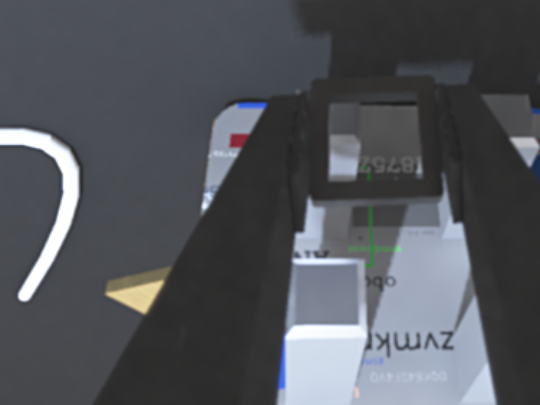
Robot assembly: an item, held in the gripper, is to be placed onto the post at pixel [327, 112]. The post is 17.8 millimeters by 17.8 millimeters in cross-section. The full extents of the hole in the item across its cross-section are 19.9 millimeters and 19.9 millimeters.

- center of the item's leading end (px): [374, 143]
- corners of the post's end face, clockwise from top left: [302, 90], [353, 91], [354, 135], [300, 134]
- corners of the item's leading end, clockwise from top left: [312, 88], [433, 84], [443, 203], [310, 208]
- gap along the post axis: 26.1 mm
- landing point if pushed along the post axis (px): [365, 199]
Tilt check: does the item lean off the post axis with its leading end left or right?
right
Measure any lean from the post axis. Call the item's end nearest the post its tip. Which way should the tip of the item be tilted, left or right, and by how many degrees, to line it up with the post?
Left, 4.8 degrees
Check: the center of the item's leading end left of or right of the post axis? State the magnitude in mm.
12.4 mm right
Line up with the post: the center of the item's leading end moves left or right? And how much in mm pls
12.4 mm left
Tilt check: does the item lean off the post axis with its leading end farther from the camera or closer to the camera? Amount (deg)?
11.7° farther
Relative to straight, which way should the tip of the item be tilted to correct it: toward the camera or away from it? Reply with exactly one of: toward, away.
toward
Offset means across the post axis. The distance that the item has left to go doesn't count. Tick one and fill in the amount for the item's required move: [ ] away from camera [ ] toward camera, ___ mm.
Away from camera, 24.6 mm
